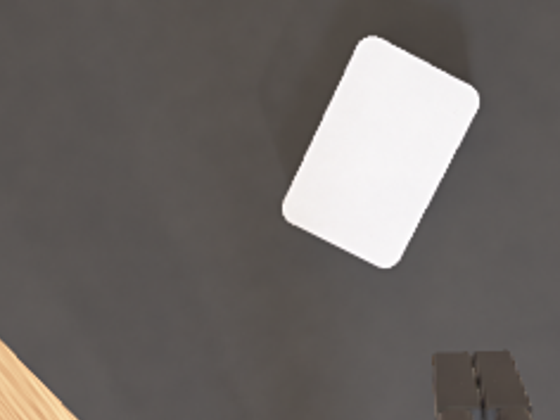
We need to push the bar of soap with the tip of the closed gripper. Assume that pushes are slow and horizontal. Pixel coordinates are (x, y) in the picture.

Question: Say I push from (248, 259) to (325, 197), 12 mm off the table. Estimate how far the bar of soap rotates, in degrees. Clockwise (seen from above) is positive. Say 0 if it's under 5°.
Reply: 0

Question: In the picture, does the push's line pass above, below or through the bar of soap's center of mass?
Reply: Through it

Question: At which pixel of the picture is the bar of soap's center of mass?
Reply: (380, 154)

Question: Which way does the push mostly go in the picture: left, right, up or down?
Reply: right
